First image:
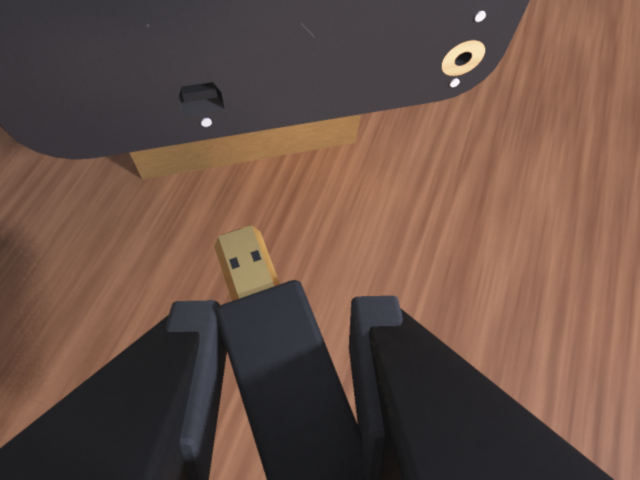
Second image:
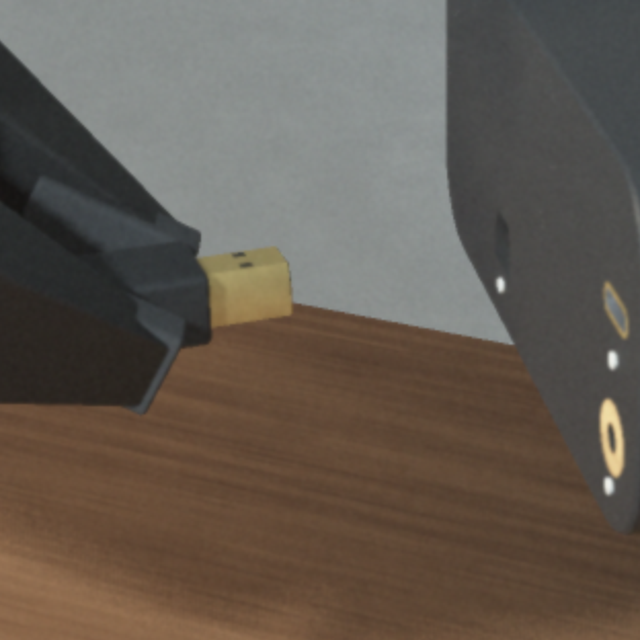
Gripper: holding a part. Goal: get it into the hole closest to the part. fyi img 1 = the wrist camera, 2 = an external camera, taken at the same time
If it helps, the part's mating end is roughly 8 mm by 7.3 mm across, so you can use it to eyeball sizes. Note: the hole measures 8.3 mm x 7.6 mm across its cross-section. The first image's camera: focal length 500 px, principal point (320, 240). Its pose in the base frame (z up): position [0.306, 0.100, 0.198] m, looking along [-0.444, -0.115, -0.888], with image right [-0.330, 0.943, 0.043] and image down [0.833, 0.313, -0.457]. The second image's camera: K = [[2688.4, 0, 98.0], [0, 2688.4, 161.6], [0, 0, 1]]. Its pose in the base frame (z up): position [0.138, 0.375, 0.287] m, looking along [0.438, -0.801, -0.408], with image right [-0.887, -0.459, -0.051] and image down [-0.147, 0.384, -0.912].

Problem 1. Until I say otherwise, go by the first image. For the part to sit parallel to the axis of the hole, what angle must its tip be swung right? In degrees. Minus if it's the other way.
+7
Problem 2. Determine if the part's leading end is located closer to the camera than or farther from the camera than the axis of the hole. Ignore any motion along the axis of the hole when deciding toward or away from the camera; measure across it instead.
farther
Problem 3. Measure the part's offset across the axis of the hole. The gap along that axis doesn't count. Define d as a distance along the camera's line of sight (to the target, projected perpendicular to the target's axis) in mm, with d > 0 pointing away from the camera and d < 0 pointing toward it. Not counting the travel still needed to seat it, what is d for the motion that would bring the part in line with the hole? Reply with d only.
-1.5
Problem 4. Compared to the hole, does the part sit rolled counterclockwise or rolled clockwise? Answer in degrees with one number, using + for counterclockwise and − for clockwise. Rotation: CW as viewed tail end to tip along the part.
+1
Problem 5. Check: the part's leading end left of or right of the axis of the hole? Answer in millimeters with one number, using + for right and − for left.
+1.8
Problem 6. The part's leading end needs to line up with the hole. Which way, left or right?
left
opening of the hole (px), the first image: (200, 98)
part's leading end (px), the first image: (237, 239)
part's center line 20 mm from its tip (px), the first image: (276, 349)
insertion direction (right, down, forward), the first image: [-0.24, -0.87, 0.43]
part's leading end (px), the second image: (283, 278)
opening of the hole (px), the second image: (502, 242)
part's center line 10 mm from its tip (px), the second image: (212, 289)
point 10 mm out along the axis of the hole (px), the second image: (430, 248)
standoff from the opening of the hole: 30.7 mm
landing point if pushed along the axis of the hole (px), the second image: (505, 257)
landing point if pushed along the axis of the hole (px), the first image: (210, 103)
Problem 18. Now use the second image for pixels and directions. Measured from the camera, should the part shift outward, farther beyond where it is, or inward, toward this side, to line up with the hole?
Outward
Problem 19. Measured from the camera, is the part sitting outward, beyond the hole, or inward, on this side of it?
Inward
